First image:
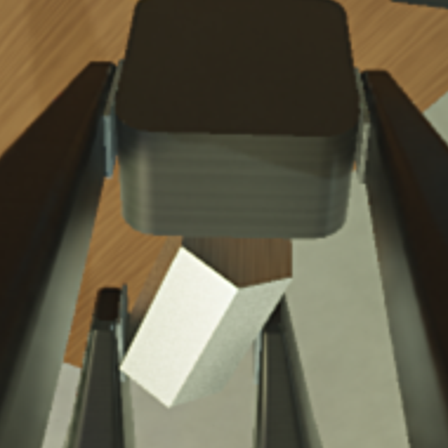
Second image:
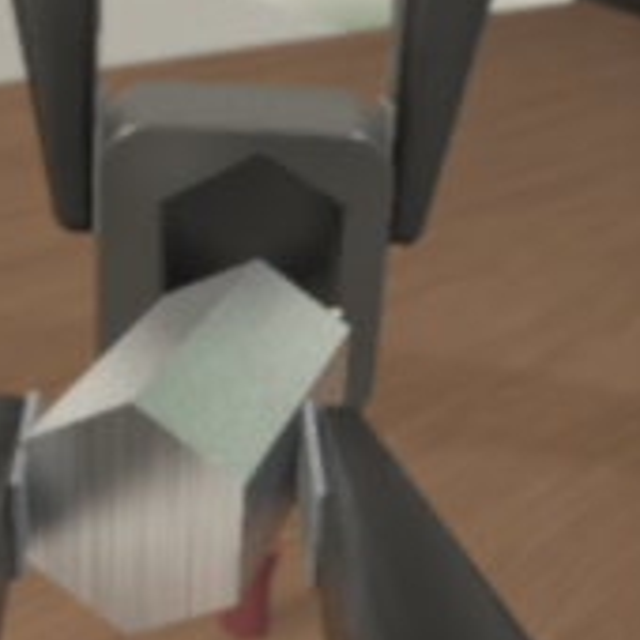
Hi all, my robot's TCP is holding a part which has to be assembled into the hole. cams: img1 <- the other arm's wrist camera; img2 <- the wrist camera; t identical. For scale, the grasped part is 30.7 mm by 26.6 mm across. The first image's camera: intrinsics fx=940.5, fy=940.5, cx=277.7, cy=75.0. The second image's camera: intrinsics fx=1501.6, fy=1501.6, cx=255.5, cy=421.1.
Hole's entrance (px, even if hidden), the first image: (244, 169)
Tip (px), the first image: (238, 237)
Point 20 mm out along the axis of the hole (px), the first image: (241, 237)
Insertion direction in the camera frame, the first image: [0.05, -0.81, -0.58]
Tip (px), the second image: (252, 362)
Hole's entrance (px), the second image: (253, 259)
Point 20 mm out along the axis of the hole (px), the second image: (258, 308)
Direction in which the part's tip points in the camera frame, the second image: [0.30, -0.42, 0.85]
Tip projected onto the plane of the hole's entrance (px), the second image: (247, 293)
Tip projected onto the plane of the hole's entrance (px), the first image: (241, 151)

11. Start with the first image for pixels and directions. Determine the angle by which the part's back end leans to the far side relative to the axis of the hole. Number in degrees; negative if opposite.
1

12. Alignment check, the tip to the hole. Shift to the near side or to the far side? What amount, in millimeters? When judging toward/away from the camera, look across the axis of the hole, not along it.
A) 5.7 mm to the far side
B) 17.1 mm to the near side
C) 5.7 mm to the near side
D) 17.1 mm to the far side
C

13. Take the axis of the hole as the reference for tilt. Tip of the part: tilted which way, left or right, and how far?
20° to the right

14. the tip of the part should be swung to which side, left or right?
left

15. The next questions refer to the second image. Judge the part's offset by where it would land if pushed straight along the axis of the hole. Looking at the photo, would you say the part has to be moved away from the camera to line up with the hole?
No

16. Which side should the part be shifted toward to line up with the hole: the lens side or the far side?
the lens side
